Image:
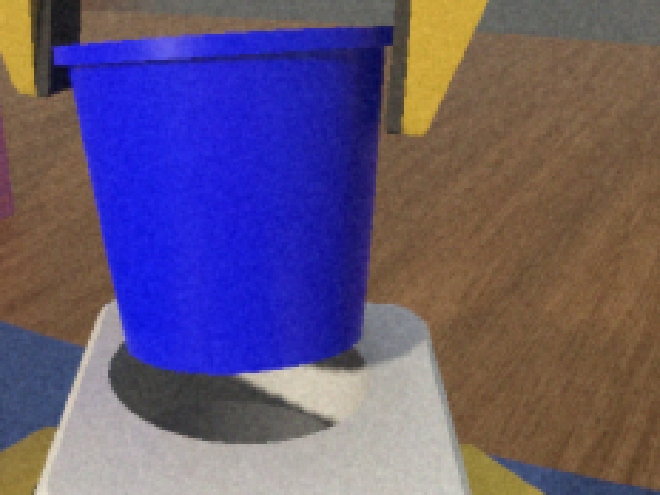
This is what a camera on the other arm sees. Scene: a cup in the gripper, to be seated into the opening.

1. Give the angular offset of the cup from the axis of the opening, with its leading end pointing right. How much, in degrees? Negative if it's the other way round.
5

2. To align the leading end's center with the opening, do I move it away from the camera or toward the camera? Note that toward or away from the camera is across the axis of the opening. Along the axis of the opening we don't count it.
Toward

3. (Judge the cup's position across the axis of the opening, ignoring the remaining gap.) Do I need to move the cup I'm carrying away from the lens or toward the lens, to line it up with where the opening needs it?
I need to move it toward the lens.

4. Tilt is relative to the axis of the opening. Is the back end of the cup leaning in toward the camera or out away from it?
away

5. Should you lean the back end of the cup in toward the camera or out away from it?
toward

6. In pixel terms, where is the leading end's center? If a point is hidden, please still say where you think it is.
(244, 336)

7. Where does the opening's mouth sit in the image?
(239, 370)

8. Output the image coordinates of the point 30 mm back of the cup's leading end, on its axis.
(228, 70)

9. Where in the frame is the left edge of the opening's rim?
(109, 364)

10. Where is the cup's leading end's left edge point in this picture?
(128, 342)

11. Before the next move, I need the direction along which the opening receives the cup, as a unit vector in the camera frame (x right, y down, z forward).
[-0.03, 0.96, 0.29]

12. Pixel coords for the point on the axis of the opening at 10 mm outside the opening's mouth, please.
(242, 290)

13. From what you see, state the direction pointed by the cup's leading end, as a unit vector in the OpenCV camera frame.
[0.06, 1.00, 0.08]

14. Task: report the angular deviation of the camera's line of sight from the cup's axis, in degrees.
74 degrees

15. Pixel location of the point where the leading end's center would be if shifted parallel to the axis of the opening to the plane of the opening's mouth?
(244, 361)

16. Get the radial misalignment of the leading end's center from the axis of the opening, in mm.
2 mm
